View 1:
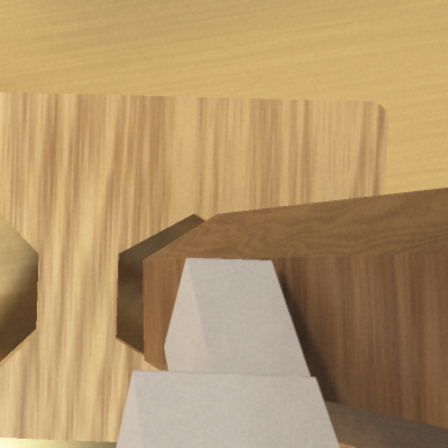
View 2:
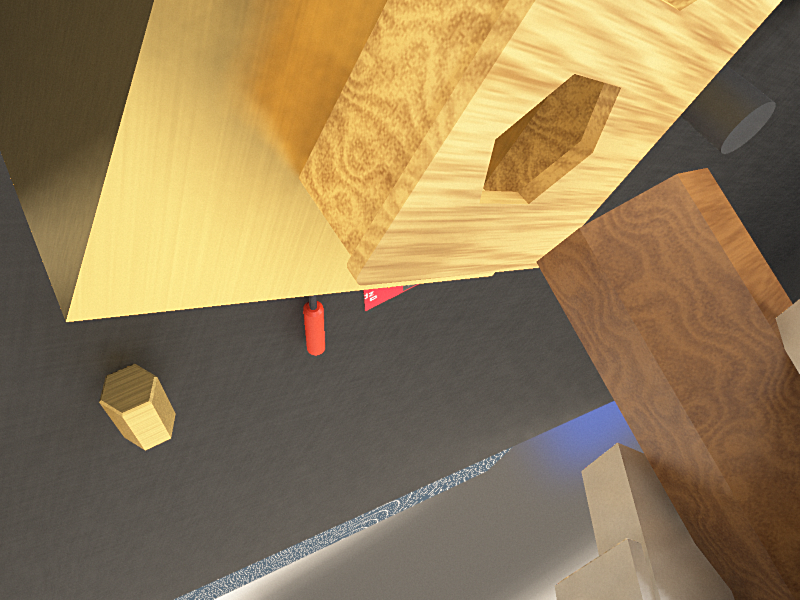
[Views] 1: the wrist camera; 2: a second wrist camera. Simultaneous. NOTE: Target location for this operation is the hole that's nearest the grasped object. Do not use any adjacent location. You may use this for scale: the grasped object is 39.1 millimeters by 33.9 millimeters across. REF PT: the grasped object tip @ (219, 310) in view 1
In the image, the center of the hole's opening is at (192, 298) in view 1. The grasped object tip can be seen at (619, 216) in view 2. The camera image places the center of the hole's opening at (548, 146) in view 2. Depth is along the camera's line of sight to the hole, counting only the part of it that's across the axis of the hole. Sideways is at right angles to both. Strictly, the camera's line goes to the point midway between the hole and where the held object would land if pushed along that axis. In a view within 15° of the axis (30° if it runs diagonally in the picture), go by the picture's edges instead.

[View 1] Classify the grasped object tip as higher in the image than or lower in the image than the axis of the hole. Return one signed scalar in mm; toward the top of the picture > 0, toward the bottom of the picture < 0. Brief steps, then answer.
Tip at (219, 310), hole at (192, 298)
Gap along the axis ≈ 22.7 mm
Pushed straight in, it lands at (192, 291)
Its miss has a component of 7.3 px toward the top of the picture
Scale that way ≈ 4.34 px/mm
Offset = 7.3 / 4.34 = 1.7 mm
Answer: 1.7

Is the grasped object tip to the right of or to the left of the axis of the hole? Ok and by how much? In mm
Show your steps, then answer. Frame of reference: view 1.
Tip at (219, 310), hole at (192, 298)
Gap along the axis ≈ 22.7 mm
Pushed straight in, it lands at (192, 291)
Its miss has a component of 0.1 px right
Scale that way ≈ 4.39 px/mm
Offset = 0.1 / 4.39 = 0.0 mm
Answer: 0.0 mm

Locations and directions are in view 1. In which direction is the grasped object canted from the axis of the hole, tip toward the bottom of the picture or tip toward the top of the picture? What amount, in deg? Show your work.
Tip at (219, 310)
50 mm back along its center line: (406, 325)
If it were straight, that would be at (315, 375)
The difference has a component of 45.9 px toward the top of the picture
At about 6.85 px/mm, that's 45.9 / 6.85 = 6.7 mm
Its rear end leans asin(6.7 / 50) = 8° that way, so its tip points toward the bottom of the picture
Answer: 8 deg down

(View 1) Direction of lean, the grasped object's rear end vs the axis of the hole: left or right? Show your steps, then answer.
Tip at (219, 310)
50 mm back along its center line: (406, 325)
If it were straight, that would be at (315, 375)
The difference has a component of 97.4 px right
At about 6.98 px/mm, that's 97.4 / 6.98 = 14.0 mm
Its rear end leans asin(14.0 / 50) = 16° that way, so its tip points left
Answer: Right
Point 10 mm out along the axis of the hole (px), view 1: (203, 306)
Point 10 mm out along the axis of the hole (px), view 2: (577, 176)
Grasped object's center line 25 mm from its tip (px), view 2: (681, 320)
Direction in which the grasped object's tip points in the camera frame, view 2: [-0.46, -0.88, 0.15]
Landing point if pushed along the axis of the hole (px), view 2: (552, 147)
